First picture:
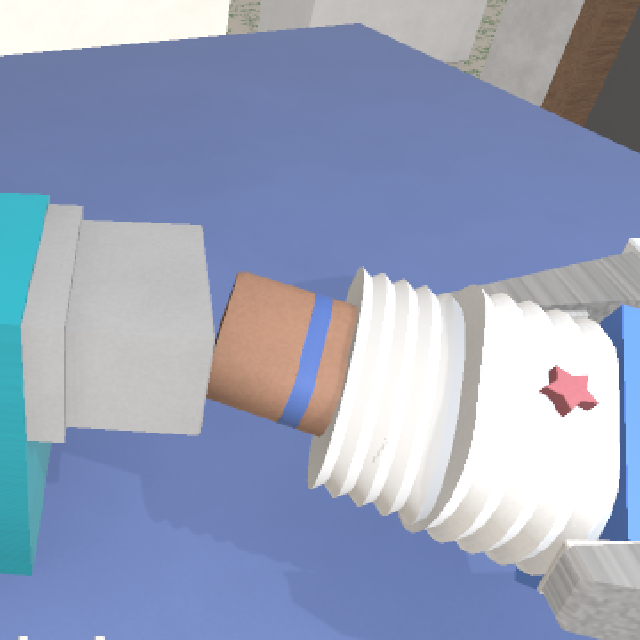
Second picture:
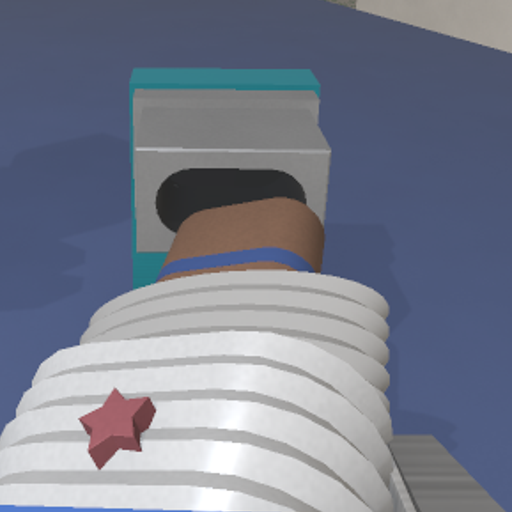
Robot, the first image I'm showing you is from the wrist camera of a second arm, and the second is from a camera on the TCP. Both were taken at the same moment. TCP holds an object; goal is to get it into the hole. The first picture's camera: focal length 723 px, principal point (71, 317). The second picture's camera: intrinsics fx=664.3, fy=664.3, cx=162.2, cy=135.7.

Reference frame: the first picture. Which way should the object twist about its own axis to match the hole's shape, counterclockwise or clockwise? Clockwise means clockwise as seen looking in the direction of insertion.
clockwise
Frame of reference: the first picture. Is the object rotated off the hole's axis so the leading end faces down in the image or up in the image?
up
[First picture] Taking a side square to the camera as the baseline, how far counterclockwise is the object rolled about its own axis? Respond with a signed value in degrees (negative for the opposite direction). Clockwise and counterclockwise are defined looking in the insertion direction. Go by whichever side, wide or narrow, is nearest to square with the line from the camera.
-32
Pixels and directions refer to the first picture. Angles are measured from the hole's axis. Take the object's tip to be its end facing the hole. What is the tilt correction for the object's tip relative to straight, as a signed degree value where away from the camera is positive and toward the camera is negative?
-6°
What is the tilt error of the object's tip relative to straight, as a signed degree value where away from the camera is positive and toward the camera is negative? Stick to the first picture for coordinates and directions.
+6°
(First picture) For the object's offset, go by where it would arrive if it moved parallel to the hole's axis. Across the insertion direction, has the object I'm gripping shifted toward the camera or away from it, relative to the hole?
It has shifted away from the camera.
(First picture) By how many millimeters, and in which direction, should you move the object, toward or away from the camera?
5 mm toward the camera
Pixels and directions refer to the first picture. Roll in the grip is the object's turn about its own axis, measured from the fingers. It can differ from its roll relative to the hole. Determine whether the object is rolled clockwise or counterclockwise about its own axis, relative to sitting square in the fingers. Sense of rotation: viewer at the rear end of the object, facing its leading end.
counterclockwise
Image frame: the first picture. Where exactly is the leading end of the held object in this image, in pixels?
(219, 331)
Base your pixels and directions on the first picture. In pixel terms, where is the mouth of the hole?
(201, 324)
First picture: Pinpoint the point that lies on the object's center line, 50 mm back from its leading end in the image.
(497, 422)
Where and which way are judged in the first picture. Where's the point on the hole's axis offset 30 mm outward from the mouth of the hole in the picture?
(373, 334)
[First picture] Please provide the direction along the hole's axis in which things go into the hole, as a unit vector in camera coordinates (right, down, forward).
[-1.00, -0.05, 0.07]
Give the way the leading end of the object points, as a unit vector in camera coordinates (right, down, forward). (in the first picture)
[-0.93, -0.31, 0.17]
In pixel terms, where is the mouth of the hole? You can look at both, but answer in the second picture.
(230, 204)
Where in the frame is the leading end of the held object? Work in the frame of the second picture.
(249, 233)
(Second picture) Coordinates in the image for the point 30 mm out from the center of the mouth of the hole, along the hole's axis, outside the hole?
(244, 302)
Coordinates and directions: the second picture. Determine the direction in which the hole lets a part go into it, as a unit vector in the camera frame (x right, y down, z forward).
[0.03, -0.36, 0.93]
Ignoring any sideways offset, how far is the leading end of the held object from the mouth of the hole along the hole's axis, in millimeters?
4 mm
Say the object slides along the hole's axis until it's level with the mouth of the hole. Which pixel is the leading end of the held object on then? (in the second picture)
(247, 223)
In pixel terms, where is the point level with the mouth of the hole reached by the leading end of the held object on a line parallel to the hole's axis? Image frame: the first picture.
(198, 330)
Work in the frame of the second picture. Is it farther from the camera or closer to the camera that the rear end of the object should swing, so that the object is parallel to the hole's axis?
closer
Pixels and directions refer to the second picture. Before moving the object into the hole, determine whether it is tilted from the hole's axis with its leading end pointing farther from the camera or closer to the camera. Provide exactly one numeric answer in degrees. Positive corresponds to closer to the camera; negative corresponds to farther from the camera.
6
